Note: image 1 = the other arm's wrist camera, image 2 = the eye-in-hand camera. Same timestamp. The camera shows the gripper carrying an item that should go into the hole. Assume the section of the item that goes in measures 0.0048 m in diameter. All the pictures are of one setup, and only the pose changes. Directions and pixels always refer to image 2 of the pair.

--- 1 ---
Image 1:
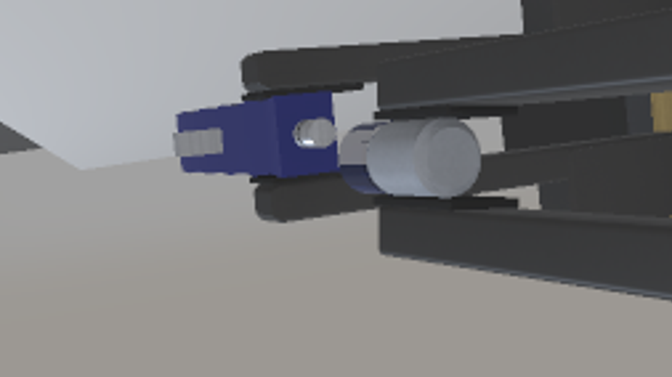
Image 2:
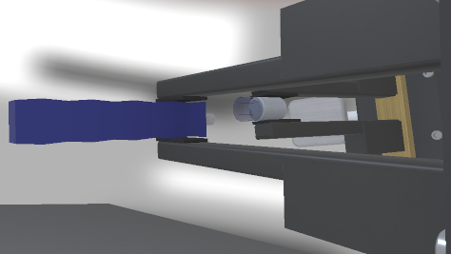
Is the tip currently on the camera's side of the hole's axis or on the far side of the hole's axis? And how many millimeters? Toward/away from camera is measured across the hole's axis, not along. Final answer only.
0 mm
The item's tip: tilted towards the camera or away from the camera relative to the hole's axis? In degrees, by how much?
4° away
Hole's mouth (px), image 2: (240, 109)
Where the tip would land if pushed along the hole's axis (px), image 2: (240, 118)
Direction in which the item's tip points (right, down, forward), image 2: [0.84, 0.00, 0.54]

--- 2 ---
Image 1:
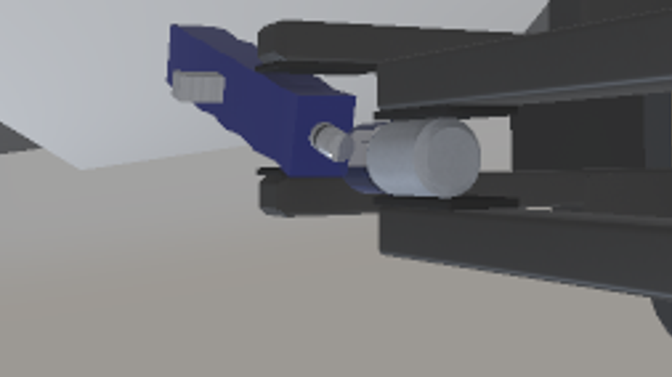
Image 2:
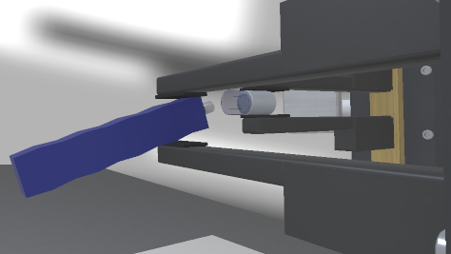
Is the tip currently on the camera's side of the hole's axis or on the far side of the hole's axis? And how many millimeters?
0 mm
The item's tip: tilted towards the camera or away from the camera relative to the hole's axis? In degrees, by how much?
1° away
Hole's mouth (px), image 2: (228, 102)
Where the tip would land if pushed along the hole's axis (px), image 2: (228, 106)
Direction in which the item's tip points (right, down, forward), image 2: [0.83, -0.29, 0.47]

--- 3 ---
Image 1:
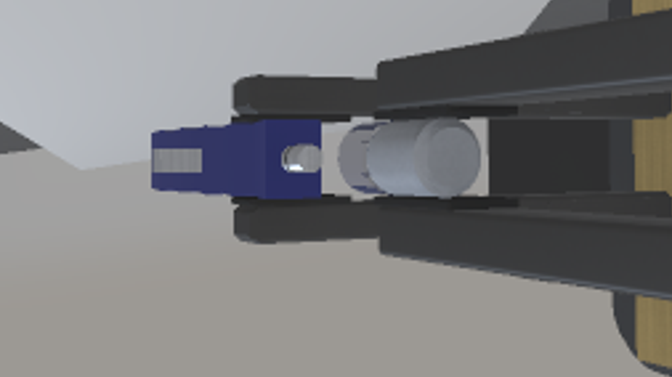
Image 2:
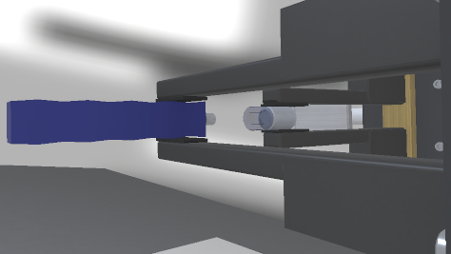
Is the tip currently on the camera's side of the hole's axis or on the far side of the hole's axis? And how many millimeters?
0 mm
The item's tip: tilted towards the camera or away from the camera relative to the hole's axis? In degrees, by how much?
0°
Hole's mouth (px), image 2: (250, 118)
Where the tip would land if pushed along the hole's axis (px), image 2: (250, 118)
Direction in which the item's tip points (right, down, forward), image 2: [0.87, -0.01, 0.49]

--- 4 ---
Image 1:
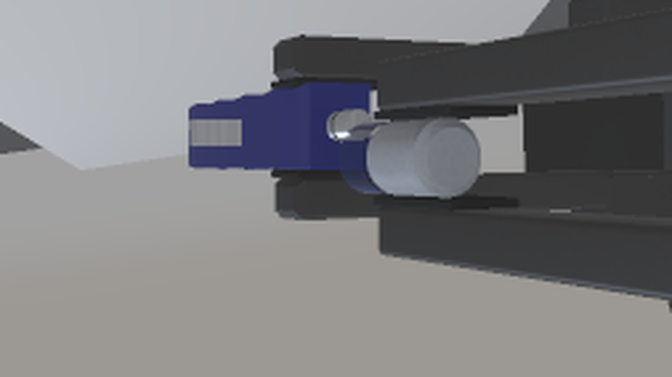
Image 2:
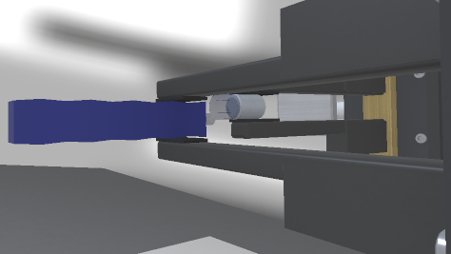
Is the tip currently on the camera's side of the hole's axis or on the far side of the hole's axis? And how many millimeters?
0 mm
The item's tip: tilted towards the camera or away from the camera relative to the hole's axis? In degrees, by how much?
2° away
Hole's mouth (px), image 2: (216, 106)
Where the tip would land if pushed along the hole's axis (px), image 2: (216, 119)
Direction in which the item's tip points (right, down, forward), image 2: [0.85, 0.00, 0.53]

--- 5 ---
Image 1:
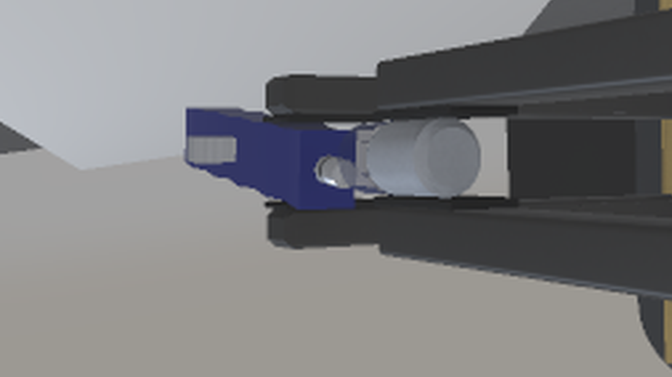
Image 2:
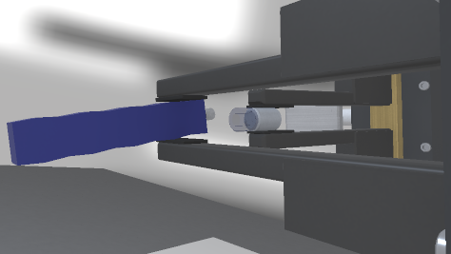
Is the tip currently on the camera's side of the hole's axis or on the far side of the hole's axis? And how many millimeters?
4 mm to the camera's side
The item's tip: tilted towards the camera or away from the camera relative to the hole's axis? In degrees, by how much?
2° away
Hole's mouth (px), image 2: (235, 119)
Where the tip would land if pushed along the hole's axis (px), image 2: (242, 113)
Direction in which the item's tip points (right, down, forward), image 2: [0.85, -0.12, 0.52]

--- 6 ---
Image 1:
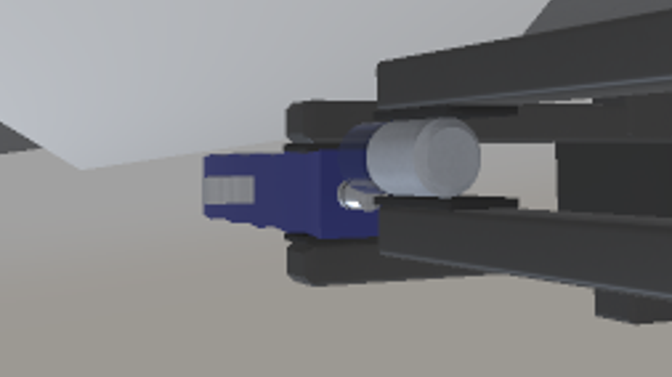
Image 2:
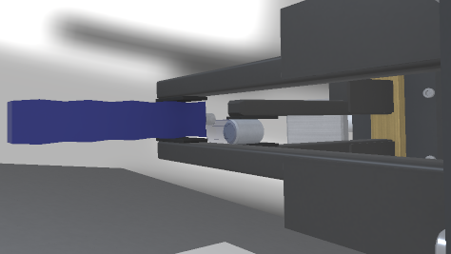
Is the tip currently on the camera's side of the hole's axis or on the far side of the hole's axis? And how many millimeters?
1 mm to the camera's side
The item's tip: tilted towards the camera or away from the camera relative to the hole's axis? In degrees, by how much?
4° away
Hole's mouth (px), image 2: (212, 132)
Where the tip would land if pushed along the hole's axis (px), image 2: (212, 119)
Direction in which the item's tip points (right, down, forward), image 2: [0.86, -0.01, 0.50]
